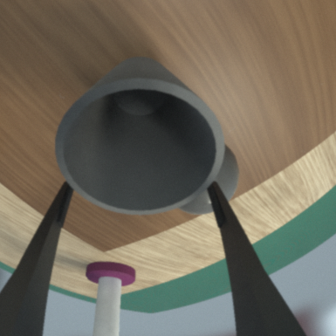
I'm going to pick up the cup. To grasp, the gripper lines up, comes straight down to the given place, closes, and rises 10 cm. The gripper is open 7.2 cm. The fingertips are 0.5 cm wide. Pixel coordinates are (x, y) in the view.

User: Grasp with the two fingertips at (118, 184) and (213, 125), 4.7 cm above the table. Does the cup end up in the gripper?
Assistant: No
